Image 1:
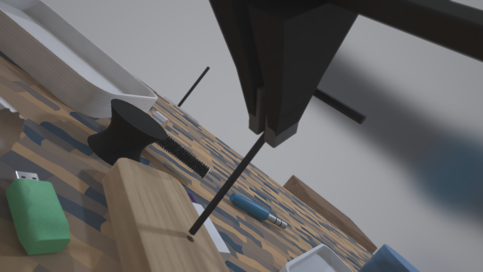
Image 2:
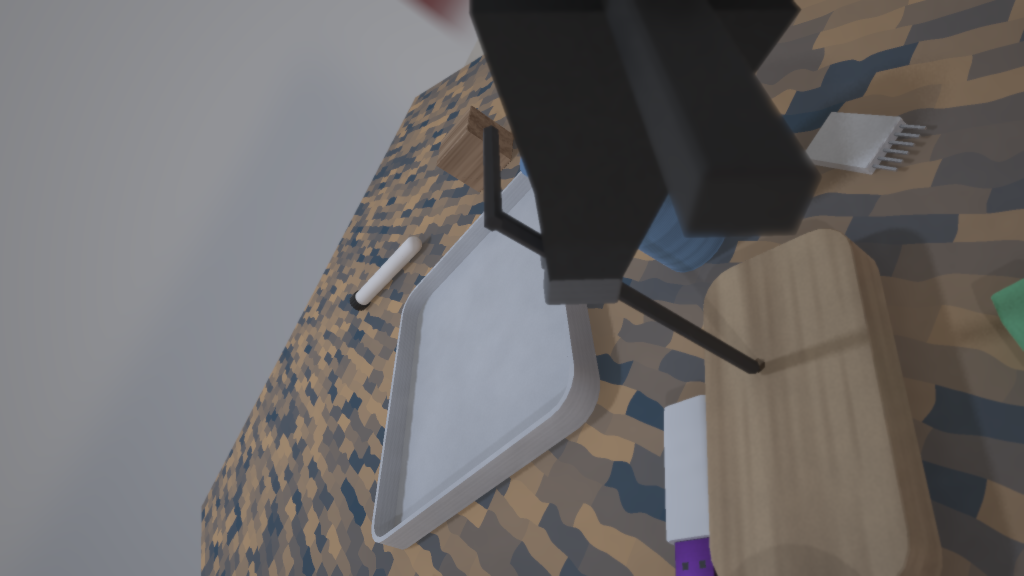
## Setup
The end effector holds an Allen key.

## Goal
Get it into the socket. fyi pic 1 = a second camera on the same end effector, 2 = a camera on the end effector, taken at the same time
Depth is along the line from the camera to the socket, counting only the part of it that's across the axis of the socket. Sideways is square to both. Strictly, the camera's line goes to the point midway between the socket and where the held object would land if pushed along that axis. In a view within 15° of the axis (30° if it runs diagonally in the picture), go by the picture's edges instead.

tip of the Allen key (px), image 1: [191, 232]
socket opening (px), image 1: [190, 238]
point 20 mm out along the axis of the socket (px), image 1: [217, 205]
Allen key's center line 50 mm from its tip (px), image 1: [257, 145]
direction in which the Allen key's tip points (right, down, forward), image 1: [-0.60, 0.80, 0.09]
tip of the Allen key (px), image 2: [754, 368]
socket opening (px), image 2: [758, 365]
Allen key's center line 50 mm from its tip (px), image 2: [615, 288]
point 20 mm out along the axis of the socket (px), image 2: [707, 333]
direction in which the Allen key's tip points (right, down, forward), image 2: [0.78, 0.41, 0.48]
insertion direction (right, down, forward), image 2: [0.78, 0.44, 0.44]
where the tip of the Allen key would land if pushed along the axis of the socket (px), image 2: [758, 371]
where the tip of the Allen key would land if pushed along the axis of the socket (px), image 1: [189, 235]

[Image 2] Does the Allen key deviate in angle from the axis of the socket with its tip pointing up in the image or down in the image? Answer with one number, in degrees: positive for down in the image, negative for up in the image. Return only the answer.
-1

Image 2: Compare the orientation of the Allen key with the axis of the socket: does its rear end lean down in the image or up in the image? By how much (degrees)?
down, 1°

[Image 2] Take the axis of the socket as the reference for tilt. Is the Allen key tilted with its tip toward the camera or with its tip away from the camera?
It's tilted 2° with its tip away from the camera.

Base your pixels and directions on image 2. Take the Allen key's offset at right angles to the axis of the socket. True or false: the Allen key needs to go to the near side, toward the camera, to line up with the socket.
False

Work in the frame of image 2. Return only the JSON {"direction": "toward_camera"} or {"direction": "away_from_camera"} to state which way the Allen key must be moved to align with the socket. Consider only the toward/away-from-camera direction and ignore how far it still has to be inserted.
{"direction": "away_from_camera"}

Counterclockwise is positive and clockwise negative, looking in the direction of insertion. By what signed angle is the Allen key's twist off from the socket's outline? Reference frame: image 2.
+14°

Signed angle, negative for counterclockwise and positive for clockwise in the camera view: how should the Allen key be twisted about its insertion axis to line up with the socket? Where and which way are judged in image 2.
14°

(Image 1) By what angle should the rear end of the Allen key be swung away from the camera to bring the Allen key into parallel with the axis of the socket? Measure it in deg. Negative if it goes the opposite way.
-1

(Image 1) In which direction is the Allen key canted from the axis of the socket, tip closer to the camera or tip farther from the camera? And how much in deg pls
closer, 1°
